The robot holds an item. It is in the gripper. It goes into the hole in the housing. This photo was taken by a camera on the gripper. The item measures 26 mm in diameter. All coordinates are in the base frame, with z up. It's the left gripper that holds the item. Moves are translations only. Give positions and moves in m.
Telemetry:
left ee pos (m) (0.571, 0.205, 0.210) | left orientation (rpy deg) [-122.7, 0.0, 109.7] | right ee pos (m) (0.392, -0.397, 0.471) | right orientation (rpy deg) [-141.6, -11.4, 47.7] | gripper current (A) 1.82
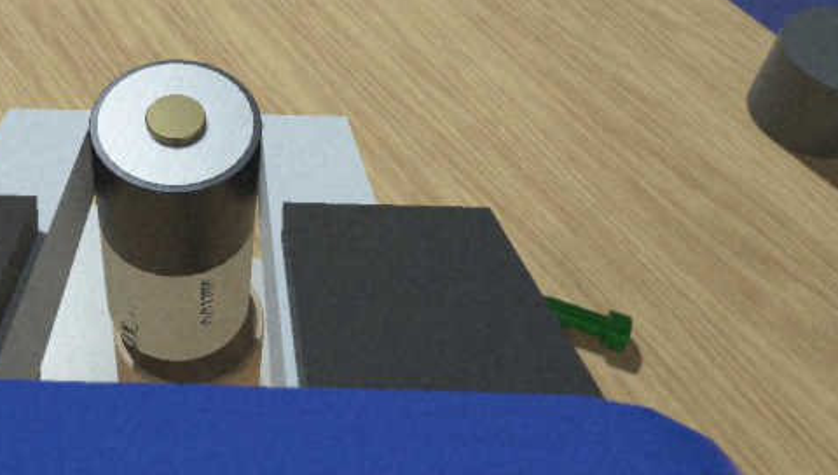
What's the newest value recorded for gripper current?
1.82 A

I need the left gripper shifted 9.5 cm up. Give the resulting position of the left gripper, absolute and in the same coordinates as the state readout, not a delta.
(0.571, 0.205, 0.305)
